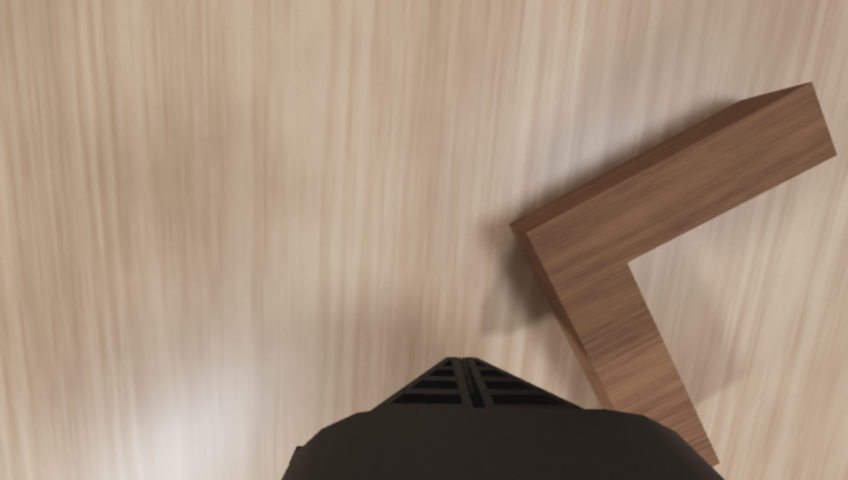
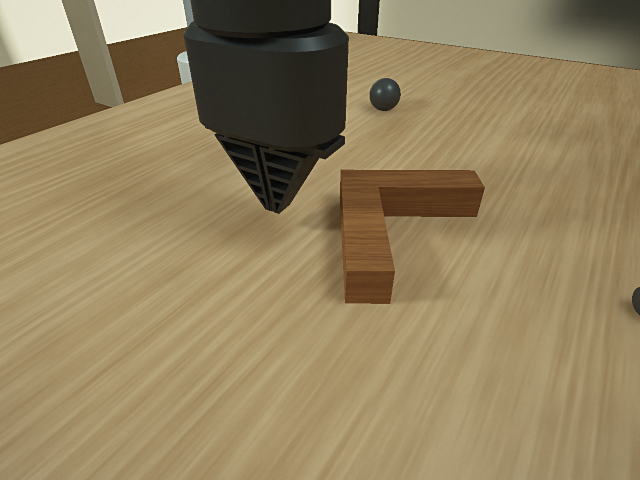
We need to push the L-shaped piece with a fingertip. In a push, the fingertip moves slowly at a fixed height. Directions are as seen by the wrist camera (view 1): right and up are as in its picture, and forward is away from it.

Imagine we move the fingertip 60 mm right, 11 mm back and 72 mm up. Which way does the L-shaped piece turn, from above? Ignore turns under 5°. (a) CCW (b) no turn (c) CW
c

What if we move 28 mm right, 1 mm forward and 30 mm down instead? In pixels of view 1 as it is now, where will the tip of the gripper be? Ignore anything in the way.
(531, 447)

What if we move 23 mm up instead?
(461, 315)

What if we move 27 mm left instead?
(394, 372)
